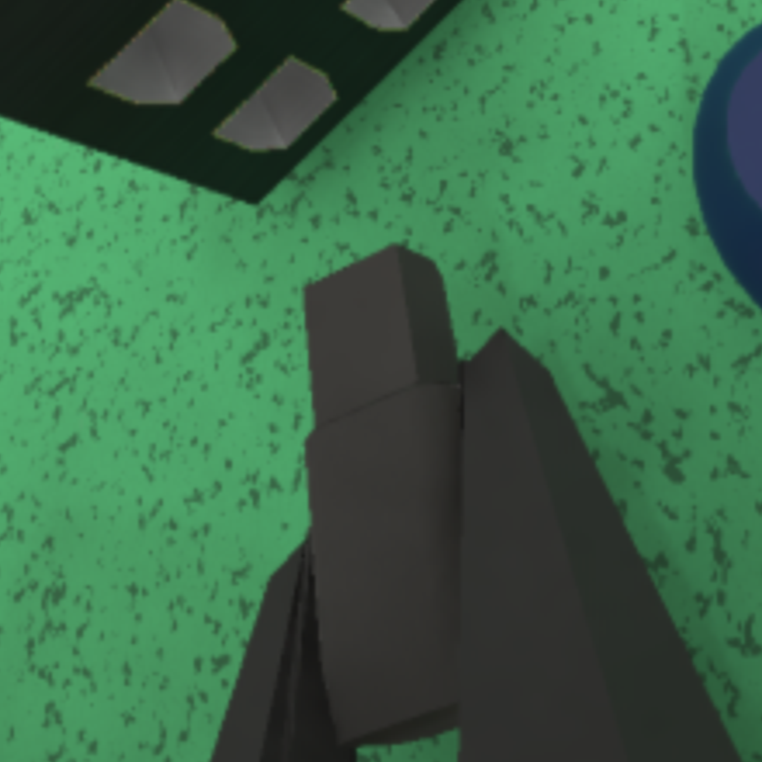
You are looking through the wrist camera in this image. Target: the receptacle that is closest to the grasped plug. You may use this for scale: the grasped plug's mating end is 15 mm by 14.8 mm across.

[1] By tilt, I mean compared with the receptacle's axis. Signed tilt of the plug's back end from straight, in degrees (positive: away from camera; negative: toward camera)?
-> +3°
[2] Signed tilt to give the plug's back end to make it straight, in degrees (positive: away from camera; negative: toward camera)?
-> -3°
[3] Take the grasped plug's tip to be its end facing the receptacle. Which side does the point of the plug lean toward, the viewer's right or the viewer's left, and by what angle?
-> The viewer's right, 20°
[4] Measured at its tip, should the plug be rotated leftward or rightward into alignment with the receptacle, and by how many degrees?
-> Leftward, 20°
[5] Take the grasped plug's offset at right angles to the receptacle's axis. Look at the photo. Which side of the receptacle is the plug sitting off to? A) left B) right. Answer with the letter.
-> B
